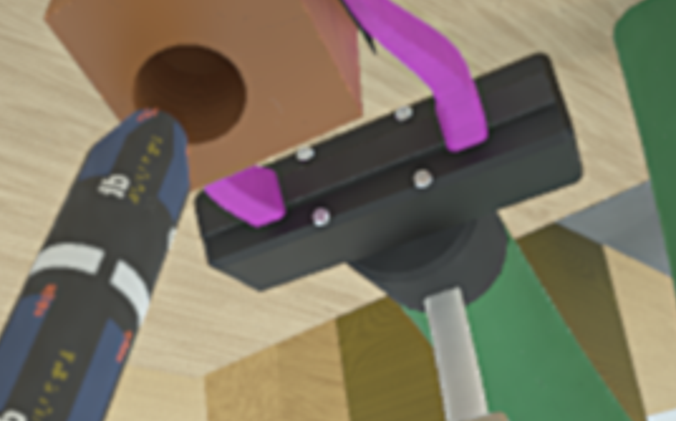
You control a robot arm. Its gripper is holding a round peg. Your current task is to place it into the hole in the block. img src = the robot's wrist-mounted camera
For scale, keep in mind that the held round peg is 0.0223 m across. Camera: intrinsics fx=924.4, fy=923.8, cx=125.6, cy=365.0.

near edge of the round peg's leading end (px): [157, 110]
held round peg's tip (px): [154, 135]
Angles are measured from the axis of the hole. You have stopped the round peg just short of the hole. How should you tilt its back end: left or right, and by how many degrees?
Right, 9.2°
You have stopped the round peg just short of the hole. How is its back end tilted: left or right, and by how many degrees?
Left, 9.2°
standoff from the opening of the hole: 7.2 mm
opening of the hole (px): [189, 96]
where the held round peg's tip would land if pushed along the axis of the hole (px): [158, 115]
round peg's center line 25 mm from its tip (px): [118, 219]
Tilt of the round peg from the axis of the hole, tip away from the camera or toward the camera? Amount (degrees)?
toward, 6.8°
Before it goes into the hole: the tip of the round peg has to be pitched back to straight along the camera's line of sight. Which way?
Away from the lens
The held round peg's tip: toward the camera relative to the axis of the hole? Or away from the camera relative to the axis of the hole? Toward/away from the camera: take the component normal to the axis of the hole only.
away
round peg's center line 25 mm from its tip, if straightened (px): [140, 213]
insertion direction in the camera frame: [0.13, -0.75, 0.65]
